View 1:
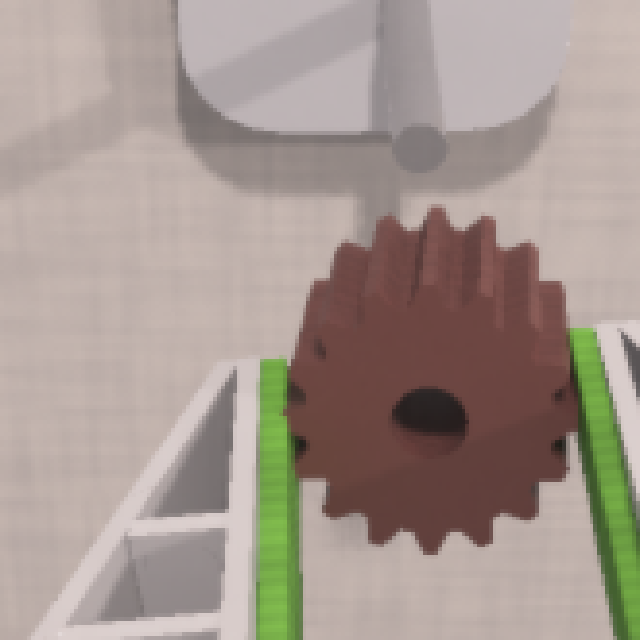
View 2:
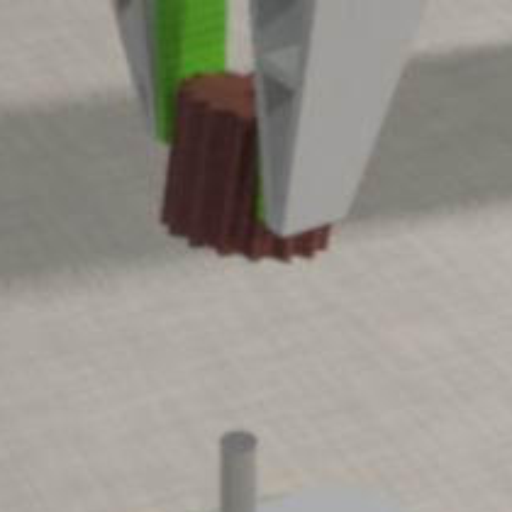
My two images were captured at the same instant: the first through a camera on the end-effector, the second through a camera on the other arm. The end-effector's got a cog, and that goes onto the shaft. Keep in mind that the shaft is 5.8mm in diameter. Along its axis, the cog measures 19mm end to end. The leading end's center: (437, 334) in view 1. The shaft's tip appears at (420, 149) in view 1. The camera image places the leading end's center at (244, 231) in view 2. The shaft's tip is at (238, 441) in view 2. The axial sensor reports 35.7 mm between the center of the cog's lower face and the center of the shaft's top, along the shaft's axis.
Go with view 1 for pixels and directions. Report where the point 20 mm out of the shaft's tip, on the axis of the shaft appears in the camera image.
(431, 250)
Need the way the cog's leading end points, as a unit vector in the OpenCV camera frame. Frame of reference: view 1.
[0.06, -0.37, 0.93]
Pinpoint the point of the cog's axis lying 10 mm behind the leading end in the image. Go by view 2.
(255, 162)
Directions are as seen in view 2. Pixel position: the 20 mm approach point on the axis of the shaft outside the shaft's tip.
(239, 329)
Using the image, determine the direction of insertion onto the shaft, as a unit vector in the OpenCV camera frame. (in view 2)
[0.01, 0.77, 0.64]
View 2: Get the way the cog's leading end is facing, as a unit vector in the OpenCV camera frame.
[-0.14, 0.86, 0.49]
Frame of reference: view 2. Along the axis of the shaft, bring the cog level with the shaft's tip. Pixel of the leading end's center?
(242, 438)
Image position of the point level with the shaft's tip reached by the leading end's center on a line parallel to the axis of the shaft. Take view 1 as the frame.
(416, 141)
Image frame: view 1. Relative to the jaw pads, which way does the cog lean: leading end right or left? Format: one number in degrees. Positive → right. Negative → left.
4
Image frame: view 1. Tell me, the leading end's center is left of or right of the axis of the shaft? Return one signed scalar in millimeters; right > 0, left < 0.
0
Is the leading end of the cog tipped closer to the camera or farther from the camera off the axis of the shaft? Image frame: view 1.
farther
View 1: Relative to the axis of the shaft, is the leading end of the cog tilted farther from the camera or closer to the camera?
farther
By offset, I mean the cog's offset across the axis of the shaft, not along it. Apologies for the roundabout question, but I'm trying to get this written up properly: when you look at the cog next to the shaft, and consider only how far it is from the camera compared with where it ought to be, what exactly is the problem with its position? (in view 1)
It's too close to the camera
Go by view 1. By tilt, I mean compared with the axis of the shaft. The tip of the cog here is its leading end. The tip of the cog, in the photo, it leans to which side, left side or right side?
right
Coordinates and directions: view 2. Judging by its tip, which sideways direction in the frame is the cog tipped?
Left
